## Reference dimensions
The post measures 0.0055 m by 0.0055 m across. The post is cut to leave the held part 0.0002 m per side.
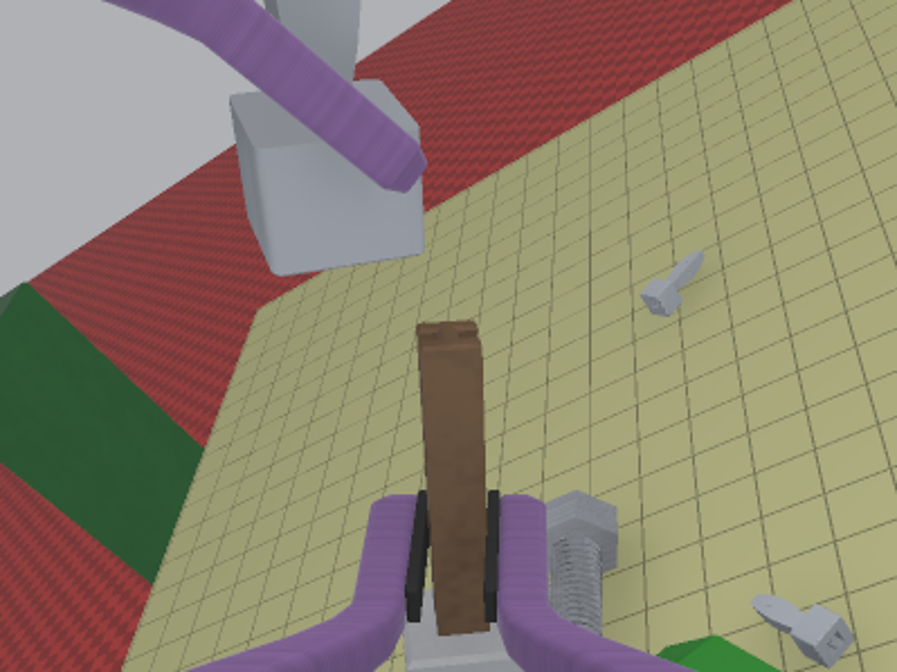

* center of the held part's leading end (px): (334, 235)
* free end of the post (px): (448, 332)
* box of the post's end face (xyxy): [415, 318, 482, 348]
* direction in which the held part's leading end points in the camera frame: [-0.01, 0.77, 0.64]
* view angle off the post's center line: 65°
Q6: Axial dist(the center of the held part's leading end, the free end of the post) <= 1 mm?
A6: no
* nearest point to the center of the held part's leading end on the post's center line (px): (444, 246)
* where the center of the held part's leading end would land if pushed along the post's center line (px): (343, 320)
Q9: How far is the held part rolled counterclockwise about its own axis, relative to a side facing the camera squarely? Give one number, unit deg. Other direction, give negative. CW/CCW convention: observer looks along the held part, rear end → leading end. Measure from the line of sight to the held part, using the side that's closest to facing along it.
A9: 11
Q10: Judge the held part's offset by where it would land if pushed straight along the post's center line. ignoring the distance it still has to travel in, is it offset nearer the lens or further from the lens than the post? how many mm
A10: further from the lens, 4 mm
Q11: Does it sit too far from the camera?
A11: Yes.
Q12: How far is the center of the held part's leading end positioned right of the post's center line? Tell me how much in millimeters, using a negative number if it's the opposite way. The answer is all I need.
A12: -9
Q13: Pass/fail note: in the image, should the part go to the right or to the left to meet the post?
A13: To the right
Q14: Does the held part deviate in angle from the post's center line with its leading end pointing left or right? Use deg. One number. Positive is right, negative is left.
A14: 0
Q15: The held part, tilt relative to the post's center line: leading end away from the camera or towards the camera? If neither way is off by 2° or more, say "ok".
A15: away
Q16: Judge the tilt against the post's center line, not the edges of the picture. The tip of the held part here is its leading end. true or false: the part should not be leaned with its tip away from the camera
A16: true
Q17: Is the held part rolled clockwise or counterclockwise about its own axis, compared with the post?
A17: counterclockwise
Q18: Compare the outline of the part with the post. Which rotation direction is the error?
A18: Counterclockwise
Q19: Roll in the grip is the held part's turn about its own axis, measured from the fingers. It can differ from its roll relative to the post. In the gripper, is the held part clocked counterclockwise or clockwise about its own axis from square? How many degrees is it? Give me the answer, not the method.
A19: 2° clockwise
